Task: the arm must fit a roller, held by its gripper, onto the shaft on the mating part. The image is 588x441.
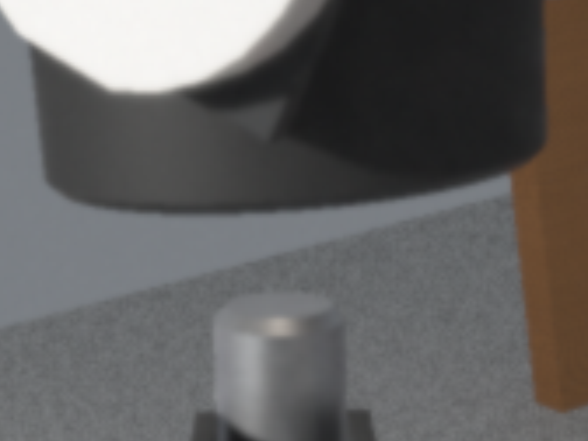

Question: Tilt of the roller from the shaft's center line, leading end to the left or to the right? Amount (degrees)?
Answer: 3 degrees right
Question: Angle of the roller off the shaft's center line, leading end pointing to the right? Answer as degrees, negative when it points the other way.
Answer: 3
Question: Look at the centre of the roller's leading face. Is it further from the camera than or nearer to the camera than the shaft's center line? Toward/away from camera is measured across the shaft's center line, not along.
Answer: Nearer
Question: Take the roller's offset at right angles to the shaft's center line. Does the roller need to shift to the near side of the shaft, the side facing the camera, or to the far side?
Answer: far
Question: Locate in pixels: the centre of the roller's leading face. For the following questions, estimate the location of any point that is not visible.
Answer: (291, 164)
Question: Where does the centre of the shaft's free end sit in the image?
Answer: (279, 304)
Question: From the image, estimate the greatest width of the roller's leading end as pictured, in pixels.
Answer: 502
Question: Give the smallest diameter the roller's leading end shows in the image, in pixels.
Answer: 85
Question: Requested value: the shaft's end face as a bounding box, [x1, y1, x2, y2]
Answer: [226, 291, 331, 318]
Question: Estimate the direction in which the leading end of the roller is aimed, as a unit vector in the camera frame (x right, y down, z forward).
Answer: [0.09, 0.97, 0.24]
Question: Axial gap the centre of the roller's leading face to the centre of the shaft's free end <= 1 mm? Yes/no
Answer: No
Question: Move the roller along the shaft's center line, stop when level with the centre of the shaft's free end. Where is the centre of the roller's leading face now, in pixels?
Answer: (295, 317)
